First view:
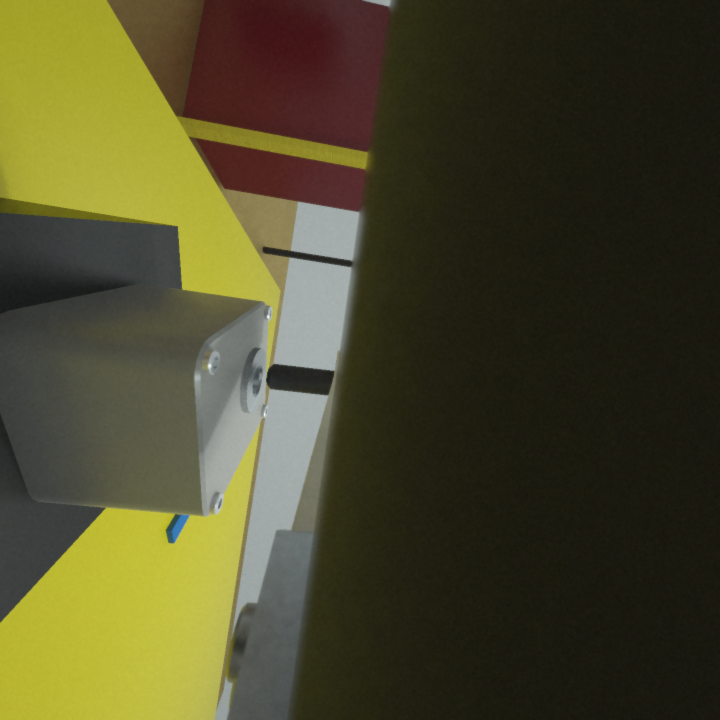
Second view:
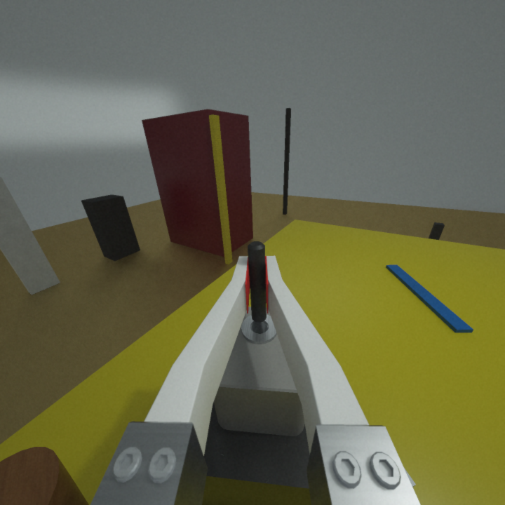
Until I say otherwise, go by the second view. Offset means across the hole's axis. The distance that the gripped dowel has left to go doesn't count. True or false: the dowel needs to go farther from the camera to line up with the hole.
False

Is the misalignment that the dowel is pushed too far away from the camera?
Yes
